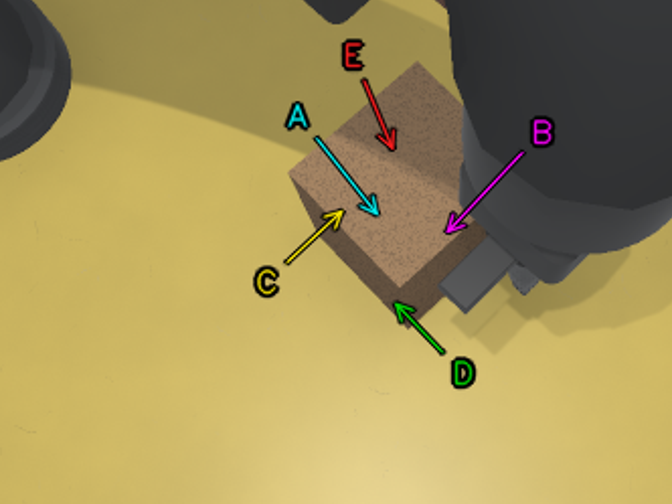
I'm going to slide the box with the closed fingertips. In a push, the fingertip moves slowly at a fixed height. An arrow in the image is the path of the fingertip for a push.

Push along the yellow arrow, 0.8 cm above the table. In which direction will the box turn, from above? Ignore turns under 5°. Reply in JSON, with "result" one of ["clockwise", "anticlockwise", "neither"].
{"result": "clockwise"}
